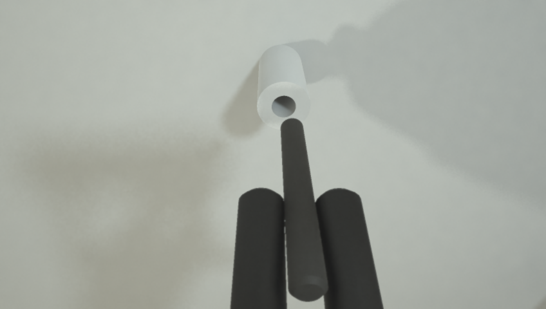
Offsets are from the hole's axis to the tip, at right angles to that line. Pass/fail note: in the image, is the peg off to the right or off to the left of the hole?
Off to the right
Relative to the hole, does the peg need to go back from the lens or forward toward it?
Back from the lens, 7 mm.
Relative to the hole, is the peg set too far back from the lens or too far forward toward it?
Too far forward toward the lens, 7 mm.
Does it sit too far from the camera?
No.
